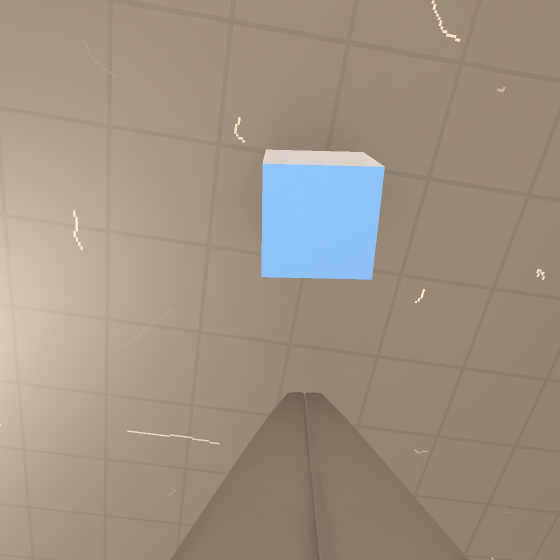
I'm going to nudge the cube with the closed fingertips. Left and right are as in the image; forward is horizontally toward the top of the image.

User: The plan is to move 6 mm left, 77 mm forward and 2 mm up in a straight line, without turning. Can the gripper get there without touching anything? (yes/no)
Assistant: no
